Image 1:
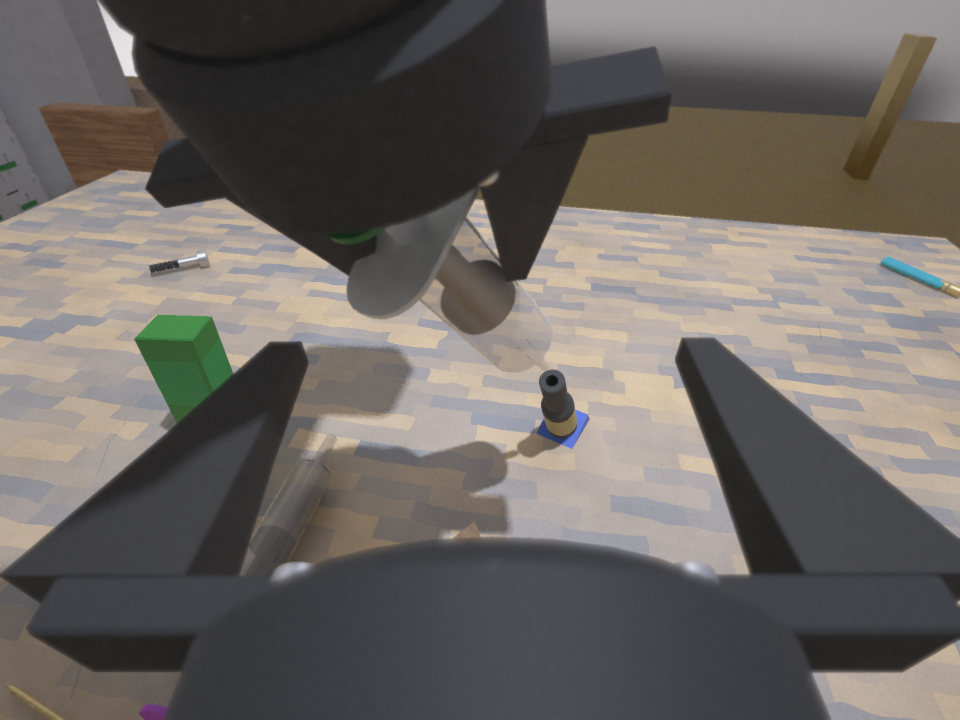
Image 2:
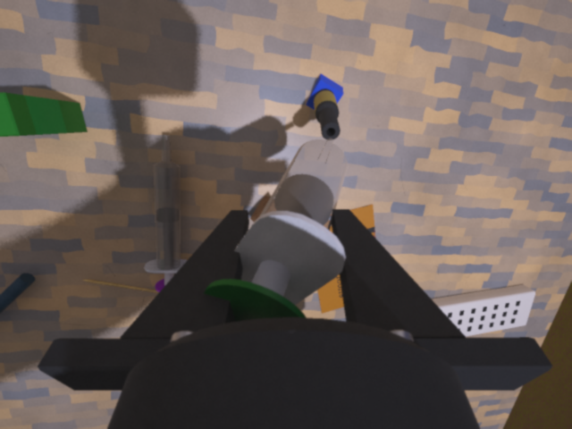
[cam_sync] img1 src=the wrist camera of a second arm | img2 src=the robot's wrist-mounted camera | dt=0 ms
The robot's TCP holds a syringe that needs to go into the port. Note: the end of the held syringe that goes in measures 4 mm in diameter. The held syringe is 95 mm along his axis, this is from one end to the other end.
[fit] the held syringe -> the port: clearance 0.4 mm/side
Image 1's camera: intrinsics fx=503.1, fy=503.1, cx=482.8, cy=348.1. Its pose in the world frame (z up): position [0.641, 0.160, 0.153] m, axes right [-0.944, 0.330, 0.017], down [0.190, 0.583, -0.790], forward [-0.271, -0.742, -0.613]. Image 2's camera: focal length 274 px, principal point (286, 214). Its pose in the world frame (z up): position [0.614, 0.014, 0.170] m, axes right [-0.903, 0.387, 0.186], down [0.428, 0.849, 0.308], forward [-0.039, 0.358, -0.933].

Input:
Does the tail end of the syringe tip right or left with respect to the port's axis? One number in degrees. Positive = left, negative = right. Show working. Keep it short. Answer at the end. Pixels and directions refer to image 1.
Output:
Tip at (544, 366)
50 mm back along its center line: (475, 295)
If it were straight, that would be at (524, 284)
The difference has a component of 50.3 px left
At about 3.7 px/mm, that's 50.3 / 3.7 = 13.6 mm
Its tail end leans asin(13.6 / 50) = 16° that way, so its tip points right
Answer: 16

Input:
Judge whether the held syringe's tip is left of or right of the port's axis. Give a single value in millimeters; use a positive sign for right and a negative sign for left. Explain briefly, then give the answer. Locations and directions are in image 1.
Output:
Tip at (544, 366), port at (551, 380)
Gap along the axis ≈ 11.1 mm
Pushed straight in, it lands at (548, 380)
Its miss has a component of 3.5 px left
Scale that way ≈ 2.72 px/mm
Offset = 3.5 / 2.72 = 1.3 mm
Answer: -1.3

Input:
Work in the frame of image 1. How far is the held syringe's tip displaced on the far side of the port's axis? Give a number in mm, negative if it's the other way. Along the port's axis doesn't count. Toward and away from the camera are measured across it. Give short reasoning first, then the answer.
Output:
Image 1: tip at (544, 366), port at (551, 380)
Image 2: tip at (330, 141), port at (330, 132)
Let g be the gap along the axis, d the offset away from image 1's camera, and s the offset to the right in image 1
s ≈ -1.3 mm
In image 1 it looks 5.3 mm out along the axis: 0.42 g + 0.91 d + 0.01 s = 5.3
In image 2 it looks 4.2 mm out along the axis: 0.44 g - 0.89 d + 0.13 s = 4.2
Solving: g = 11.2 mm, d = 0.6 mm
Answer: 0.6
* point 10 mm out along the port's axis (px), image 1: (549, 369)
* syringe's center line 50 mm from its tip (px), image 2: (303, 204)
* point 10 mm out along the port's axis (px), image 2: (332, 141)
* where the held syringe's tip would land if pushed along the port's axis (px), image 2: (328, 131)

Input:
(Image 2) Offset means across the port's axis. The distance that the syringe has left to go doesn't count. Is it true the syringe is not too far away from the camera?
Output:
Yes
